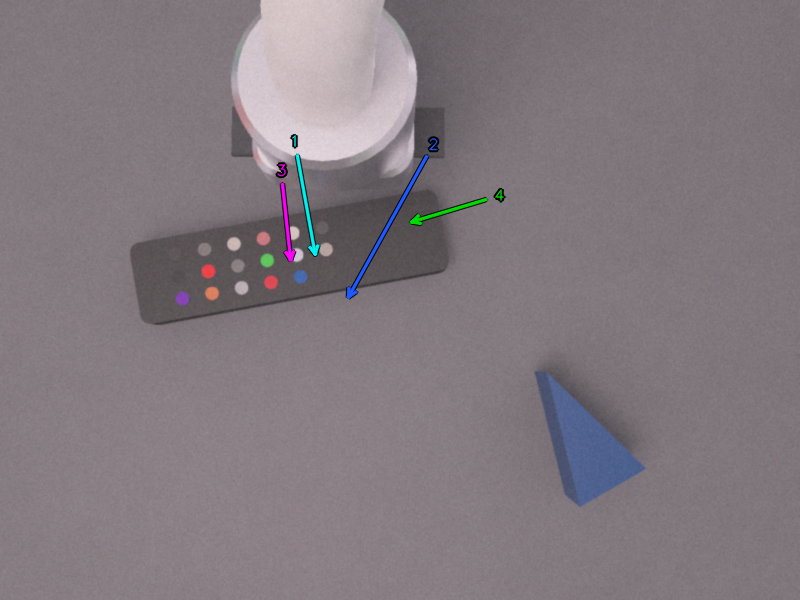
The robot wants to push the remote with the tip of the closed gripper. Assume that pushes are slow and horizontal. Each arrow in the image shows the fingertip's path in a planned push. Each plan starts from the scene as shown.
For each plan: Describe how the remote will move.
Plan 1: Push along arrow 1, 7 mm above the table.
It slides, and turns clockwise by about 20° (seen from above).
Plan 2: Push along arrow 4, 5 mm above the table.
It slides along with almost no turn.
